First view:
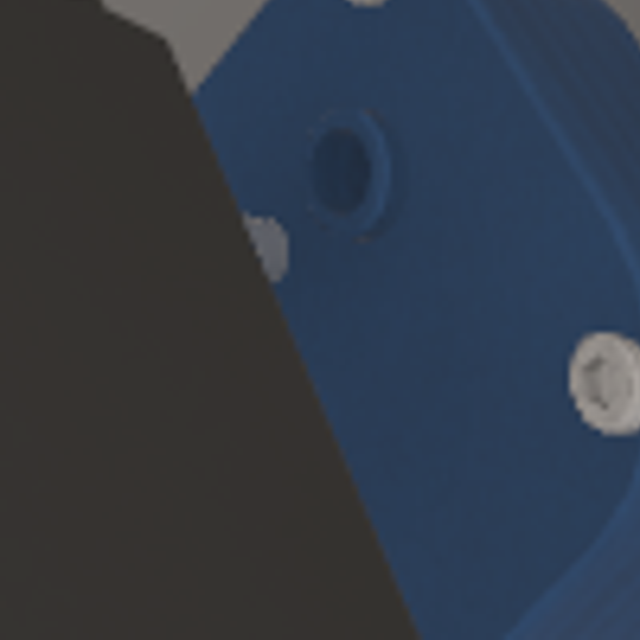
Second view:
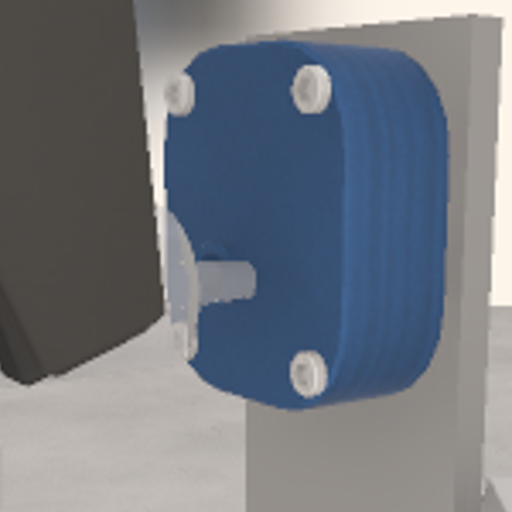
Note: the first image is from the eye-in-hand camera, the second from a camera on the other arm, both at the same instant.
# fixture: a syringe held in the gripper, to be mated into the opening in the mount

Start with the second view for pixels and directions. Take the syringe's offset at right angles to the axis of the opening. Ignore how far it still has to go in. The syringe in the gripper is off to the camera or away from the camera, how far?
To the camera, 8.0 mm.
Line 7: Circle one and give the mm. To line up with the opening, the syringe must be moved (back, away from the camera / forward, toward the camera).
Back, away from the camera, 8.0 mm
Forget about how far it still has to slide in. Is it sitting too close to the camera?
Yes
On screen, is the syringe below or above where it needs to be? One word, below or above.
below
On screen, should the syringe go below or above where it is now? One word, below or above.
above
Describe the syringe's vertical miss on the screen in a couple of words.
Too far down
